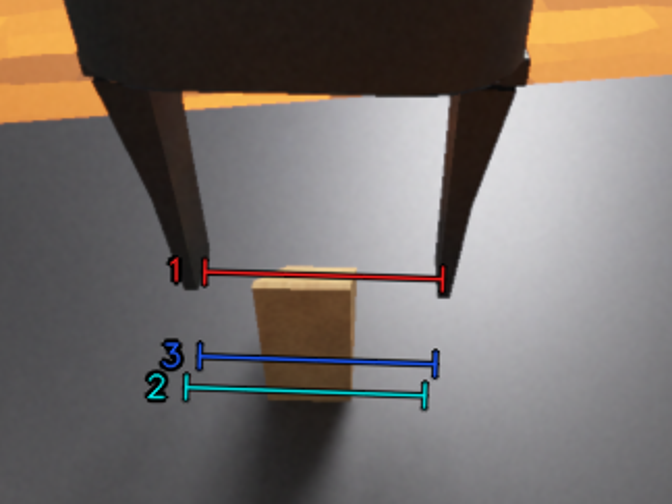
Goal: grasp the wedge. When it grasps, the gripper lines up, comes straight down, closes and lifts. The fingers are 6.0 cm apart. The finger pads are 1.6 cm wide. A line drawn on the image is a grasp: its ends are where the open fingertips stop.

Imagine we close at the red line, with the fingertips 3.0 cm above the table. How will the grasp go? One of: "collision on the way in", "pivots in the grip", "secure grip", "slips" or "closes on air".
secure grip
